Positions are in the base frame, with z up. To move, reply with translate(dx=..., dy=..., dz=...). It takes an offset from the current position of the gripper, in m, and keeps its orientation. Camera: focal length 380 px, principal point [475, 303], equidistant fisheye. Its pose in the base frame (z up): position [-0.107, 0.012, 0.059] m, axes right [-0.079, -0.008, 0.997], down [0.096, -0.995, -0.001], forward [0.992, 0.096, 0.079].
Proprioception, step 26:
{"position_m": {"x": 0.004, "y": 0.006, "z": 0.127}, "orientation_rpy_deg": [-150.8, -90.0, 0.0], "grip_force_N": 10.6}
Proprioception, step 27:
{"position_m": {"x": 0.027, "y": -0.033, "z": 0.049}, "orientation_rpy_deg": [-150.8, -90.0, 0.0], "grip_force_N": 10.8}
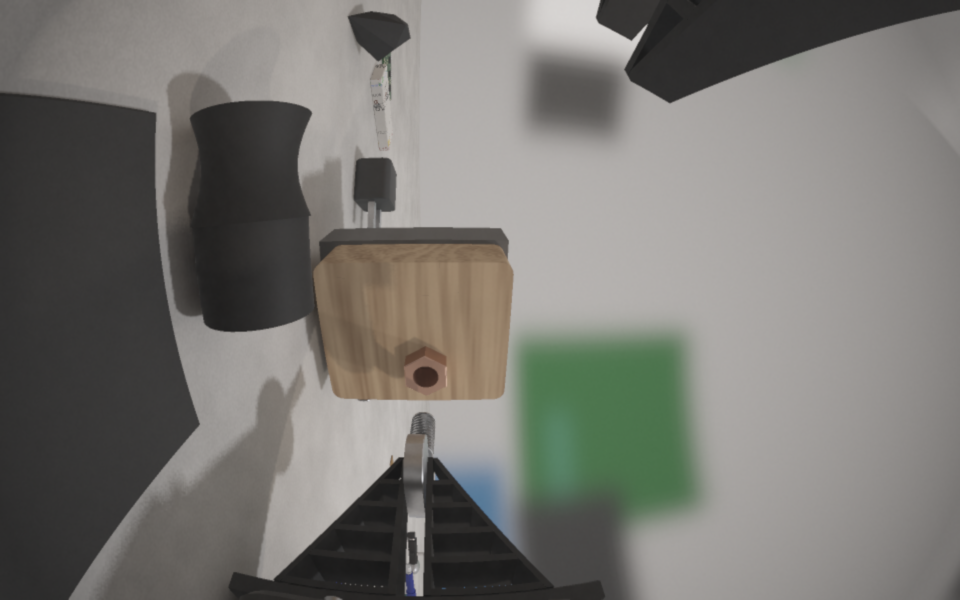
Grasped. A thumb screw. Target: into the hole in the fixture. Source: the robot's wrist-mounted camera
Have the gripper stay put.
translate(dx=0.000, dy=0.000, dz=0.000)

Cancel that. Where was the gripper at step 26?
{"x": 0.004, "y": 0.006, "z": 0.127}
